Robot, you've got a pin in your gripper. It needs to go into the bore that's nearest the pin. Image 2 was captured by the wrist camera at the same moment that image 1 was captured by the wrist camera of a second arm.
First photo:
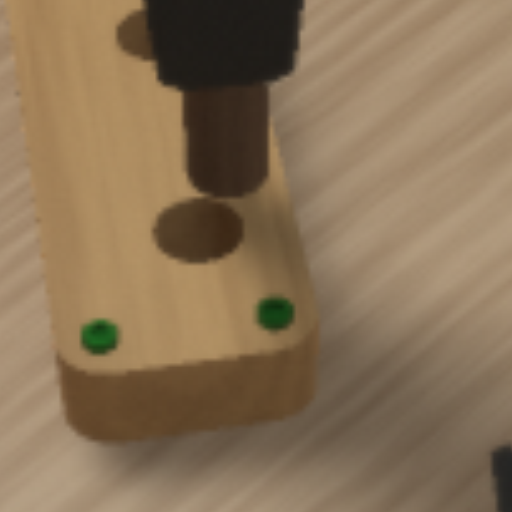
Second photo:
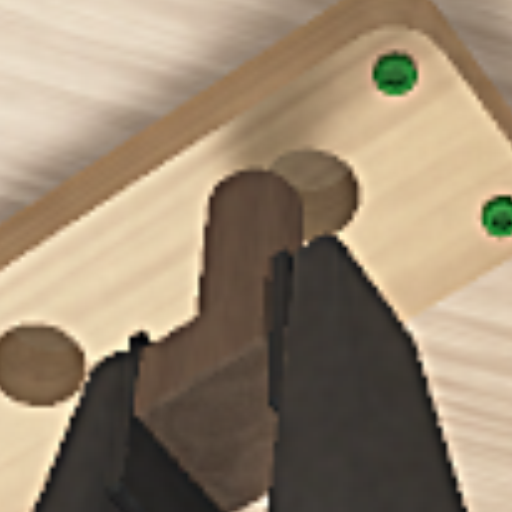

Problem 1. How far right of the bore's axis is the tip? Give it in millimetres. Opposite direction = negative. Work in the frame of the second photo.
-5.8
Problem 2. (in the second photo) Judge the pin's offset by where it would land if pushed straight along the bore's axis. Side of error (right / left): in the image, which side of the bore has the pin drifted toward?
Left
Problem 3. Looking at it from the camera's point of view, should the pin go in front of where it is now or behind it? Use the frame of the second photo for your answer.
behind
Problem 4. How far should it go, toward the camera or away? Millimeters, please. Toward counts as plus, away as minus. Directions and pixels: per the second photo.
-1.2 mm
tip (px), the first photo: (227, 169)
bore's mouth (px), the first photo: (198, 230)
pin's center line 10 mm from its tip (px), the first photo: (225, 110)
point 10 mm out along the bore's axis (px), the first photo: (195, 172)
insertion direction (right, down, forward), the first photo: [-0.01, 0.67, 0.75]
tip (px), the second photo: (254, 211)
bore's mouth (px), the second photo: (308, 195)
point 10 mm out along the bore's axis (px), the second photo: (308, 241)
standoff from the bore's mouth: 6.0 mm
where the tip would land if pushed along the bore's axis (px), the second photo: (256, 184)
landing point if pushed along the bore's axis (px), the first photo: (228, 204)
